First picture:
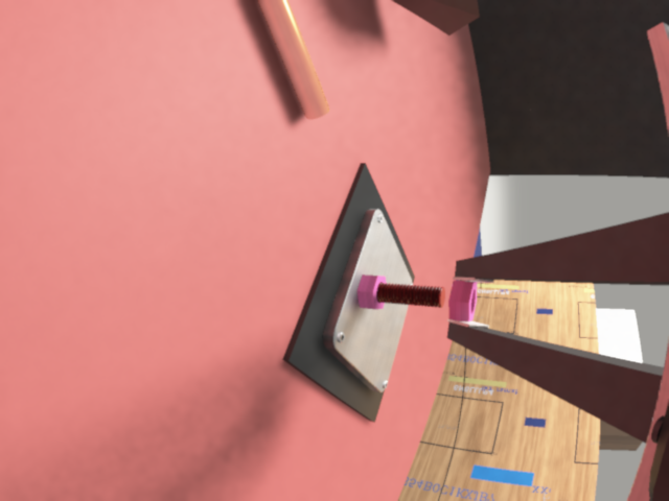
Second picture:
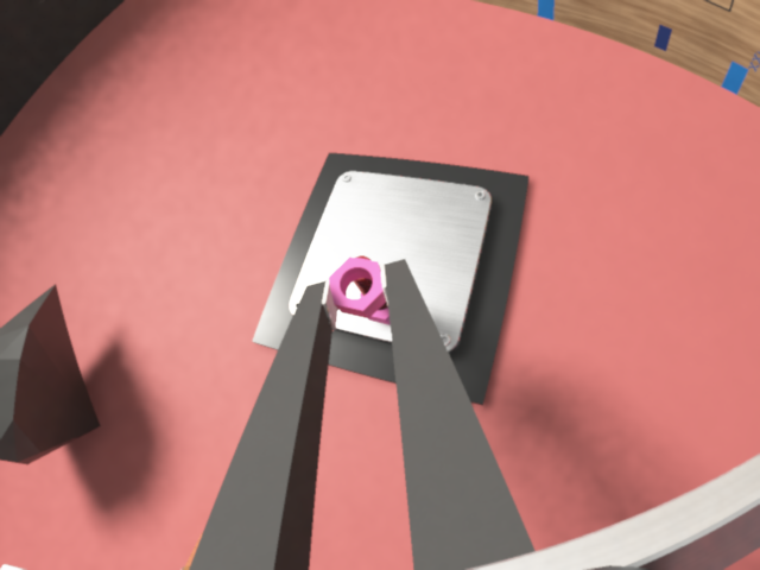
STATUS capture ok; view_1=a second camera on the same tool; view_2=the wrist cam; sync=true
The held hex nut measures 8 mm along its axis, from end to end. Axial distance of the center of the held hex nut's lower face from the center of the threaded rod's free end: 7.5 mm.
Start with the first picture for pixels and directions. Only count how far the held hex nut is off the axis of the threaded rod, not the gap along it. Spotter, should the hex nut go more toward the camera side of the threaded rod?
No

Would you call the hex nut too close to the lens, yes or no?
Yes
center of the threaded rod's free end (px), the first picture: [443, 297]
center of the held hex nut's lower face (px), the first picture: [453, 299]
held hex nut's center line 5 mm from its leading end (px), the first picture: [465, 300]
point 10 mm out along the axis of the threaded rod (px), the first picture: [464, 298]
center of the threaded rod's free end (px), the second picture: [359, 267]
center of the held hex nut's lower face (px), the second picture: [362, 292]
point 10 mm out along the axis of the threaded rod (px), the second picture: [351, 254]
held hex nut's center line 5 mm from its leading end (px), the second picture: [358, 287]
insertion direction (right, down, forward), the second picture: [0.23, 0.38, 0.90]
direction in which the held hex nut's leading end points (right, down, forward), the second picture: [0.18, 0.38, 0.91]
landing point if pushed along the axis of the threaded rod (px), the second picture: [368, 301]
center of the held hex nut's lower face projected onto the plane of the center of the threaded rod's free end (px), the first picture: [436, 298]

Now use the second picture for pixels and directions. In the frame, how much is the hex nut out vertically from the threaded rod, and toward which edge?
12.7 mm, toward the bottom edge
